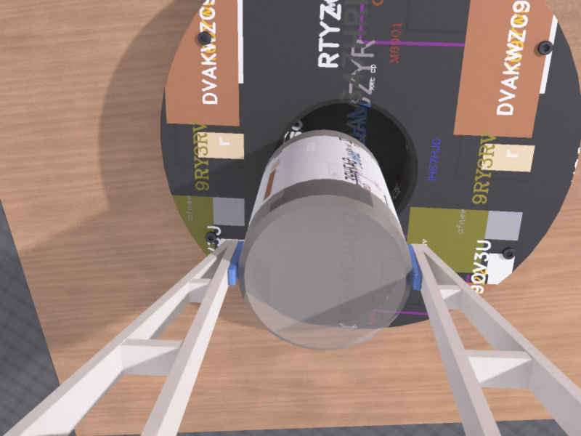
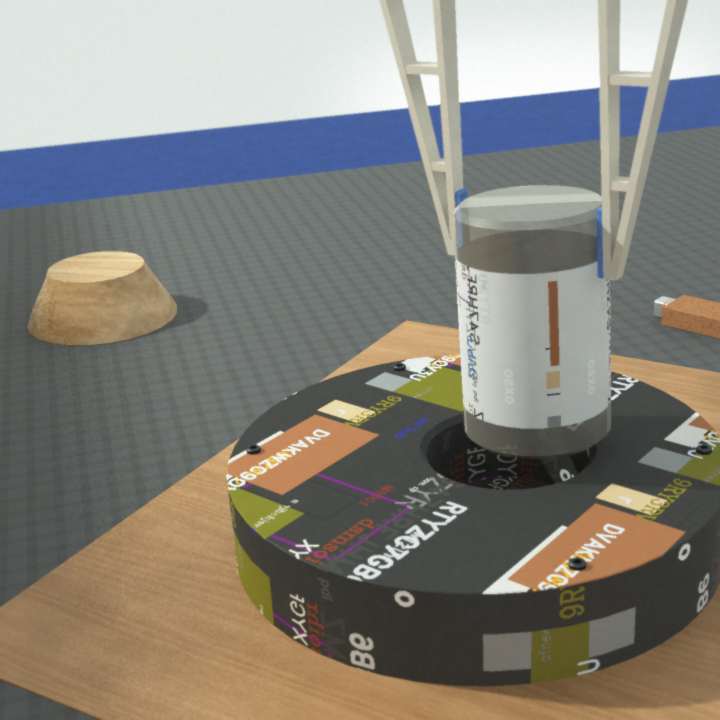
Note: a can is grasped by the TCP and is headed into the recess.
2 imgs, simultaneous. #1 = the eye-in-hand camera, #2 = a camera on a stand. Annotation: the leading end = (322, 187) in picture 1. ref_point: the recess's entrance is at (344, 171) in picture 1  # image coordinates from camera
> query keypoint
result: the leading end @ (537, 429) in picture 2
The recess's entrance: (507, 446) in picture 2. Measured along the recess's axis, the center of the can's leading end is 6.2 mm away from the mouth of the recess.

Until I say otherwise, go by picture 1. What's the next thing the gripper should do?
Tilt the can's back end 3° left, pivoting on its leading end. Move the can 8.2 mm right and 5.2 mm toward the camera. Then slide it straight in.
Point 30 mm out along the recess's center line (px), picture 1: (344, 196)
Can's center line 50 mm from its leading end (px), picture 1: (323, 240)
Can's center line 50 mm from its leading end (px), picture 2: (532, 284)
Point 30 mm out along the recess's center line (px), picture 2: (507, 363)
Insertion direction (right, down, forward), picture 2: [0.05, 0.92, 0.40]
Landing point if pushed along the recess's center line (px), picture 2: (537, 446)
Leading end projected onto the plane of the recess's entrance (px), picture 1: (322, 183)
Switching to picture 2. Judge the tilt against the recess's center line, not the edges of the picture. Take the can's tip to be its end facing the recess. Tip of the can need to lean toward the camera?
No
